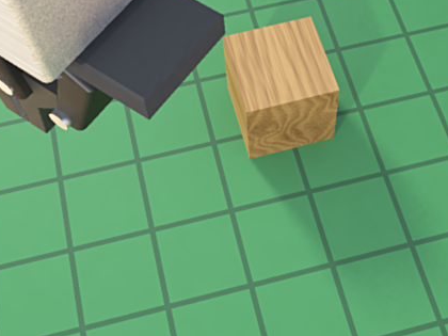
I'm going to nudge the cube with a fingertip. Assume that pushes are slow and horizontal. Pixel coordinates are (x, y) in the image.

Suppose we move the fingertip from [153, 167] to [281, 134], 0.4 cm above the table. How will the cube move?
It slides, and turns counterclockwise by about 40° (seen from above).
